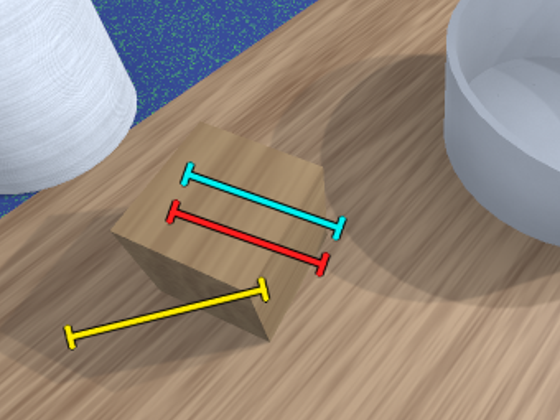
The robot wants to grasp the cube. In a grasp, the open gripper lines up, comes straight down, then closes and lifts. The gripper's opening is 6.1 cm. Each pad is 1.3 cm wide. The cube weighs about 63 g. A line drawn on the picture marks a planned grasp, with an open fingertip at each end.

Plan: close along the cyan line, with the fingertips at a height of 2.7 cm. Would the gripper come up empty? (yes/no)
no
